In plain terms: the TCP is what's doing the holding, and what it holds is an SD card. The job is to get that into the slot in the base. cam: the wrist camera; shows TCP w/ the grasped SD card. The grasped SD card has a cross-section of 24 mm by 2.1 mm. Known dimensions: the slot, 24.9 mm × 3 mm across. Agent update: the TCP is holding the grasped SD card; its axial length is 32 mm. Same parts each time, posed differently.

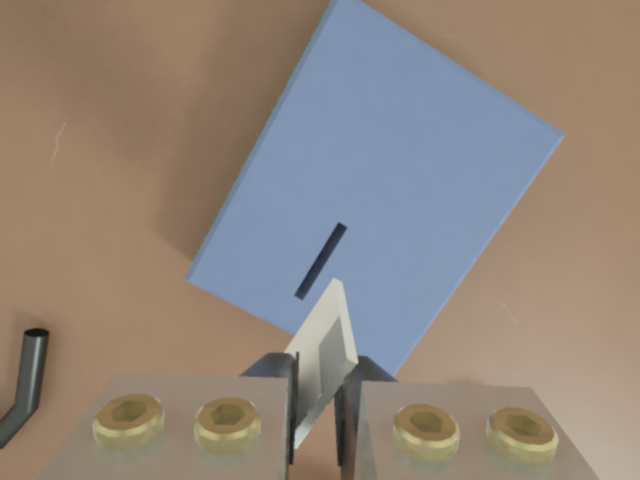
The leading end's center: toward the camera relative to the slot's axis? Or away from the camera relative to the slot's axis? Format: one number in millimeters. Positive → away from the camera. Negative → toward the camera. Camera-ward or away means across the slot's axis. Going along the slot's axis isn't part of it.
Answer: 4.2

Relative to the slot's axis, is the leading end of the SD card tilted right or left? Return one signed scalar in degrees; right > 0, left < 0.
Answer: -1

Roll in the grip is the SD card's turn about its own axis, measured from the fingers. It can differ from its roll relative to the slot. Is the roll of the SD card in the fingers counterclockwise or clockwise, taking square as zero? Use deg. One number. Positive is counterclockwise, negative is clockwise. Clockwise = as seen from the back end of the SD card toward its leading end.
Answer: -29

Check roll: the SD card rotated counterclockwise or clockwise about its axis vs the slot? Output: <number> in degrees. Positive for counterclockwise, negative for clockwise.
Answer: -2
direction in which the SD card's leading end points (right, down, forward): [-0.03, -0.30, 0.95]

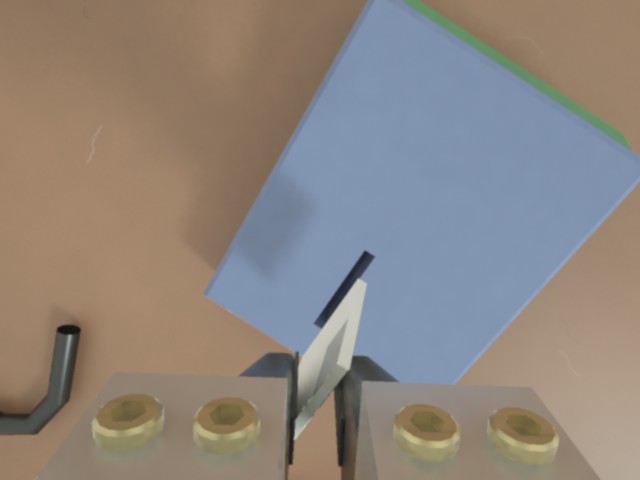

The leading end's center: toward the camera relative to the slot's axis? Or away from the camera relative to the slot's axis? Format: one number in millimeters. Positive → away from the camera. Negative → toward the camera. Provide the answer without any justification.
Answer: 0.3

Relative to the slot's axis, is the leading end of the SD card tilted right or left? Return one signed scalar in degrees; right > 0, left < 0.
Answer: 0

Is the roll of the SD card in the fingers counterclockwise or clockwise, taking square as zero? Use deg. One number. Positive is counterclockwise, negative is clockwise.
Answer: -28

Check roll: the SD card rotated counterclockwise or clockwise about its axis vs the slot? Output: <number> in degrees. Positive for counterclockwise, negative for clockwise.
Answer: 0
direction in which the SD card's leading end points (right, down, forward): [0.18, -0.32, 0.93]

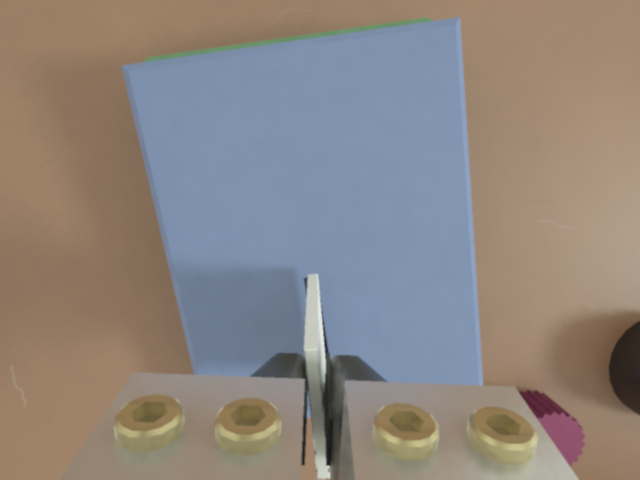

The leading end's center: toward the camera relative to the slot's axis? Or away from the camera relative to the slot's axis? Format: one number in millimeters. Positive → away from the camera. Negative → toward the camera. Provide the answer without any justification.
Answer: -2.4

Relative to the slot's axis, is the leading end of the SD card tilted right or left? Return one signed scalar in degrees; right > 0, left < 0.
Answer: 4

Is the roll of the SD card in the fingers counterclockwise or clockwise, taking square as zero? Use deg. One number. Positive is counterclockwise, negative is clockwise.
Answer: 7

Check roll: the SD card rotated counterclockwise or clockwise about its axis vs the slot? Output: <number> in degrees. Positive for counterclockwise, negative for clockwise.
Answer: -3
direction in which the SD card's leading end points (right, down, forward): [-0.01, -0.29, 0.96]

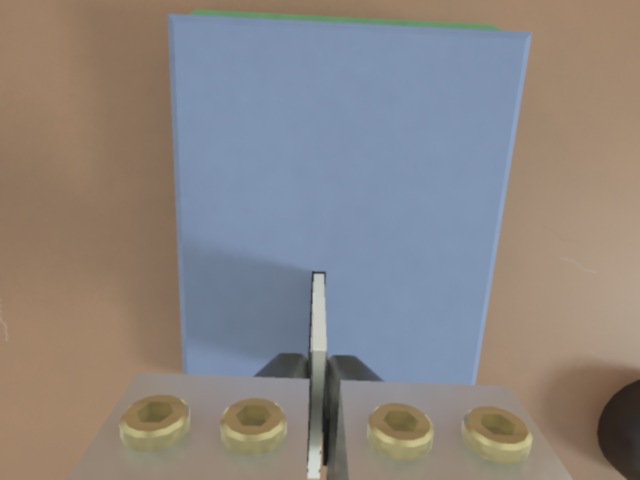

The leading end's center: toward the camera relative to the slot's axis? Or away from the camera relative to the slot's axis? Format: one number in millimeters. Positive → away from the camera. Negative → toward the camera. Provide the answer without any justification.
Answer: 0.0

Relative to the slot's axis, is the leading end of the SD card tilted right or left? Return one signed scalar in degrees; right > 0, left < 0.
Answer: 0

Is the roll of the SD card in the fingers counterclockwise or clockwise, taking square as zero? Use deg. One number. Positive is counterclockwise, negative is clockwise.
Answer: 0

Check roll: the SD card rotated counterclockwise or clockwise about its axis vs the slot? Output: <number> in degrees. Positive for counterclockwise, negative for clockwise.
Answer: 0
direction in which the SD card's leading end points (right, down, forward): [-0.01, -0.29, 0.96]

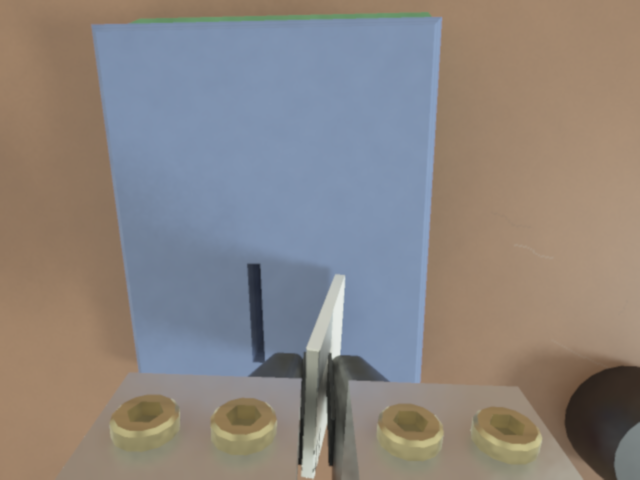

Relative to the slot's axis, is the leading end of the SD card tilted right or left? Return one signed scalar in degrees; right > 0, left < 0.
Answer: 6

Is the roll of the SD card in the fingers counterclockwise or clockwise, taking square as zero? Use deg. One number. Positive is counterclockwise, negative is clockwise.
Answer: 0

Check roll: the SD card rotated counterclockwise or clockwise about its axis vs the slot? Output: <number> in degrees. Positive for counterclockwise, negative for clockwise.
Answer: -3
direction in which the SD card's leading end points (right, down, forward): [0.17, -0.28, 0.94]

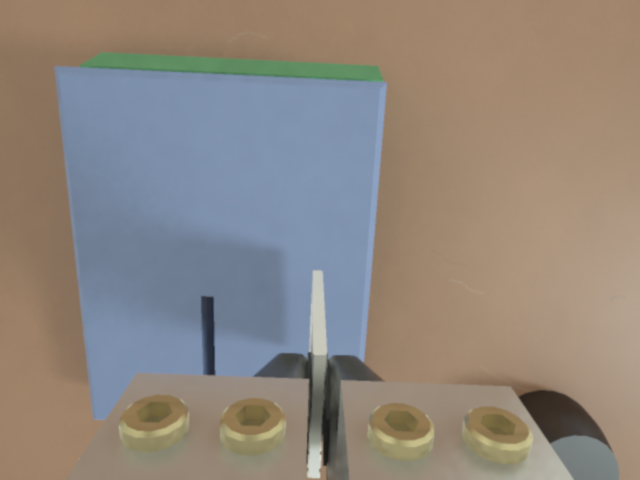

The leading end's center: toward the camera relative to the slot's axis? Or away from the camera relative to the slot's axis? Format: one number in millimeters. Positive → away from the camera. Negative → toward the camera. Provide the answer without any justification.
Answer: -16.0

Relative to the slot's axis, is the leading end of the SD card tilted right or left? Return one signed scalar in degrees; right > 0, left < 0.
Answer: -1

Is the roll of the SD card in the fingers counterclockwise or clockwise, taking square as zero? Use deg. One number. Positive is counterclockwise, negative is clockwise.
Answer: 0

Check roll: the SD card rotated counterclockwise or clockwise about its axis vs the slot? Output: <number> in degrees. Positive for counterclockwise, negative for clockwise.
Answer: 0
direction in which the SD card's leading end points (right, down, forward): [-0.02, -0.33, 0.94]
